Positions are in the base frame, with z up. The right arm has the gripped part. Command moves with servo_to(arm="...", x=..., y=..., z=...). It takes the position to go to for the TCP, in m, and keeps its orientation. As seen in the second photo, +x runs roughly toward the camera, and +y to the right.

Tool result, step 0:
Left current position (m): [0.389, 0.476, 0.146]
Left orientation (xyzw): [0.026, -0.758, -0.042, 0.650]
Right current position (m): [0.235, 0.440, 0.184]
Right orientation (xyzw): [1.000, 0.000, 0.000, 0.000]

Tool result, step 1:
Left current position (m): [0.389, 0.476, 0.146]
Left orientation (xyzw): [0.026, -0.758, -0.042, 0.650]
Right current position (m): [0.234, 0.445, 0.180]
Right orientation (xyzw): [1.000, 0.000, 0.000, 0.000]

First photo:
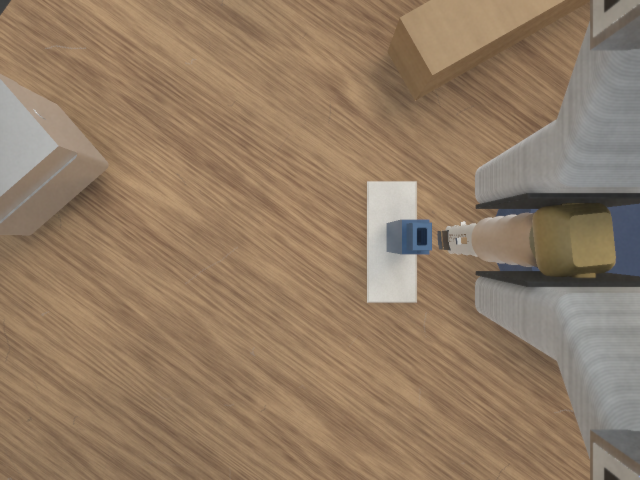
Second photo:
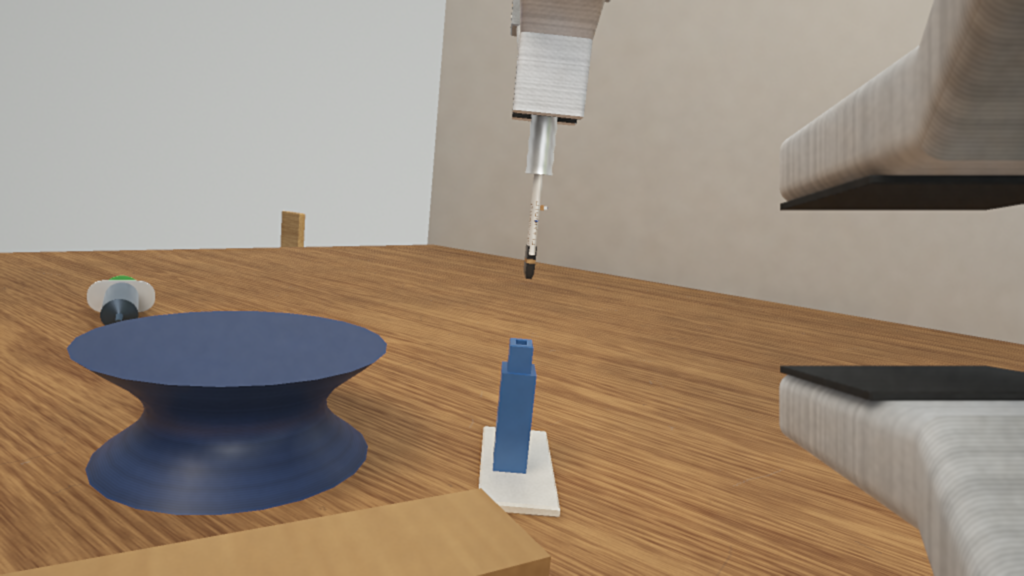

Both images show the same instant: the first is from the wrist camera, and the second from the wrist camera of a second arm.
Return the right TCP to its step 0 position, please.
servo_to(arm="right", x=0.235, y=0.440, z=0.184)
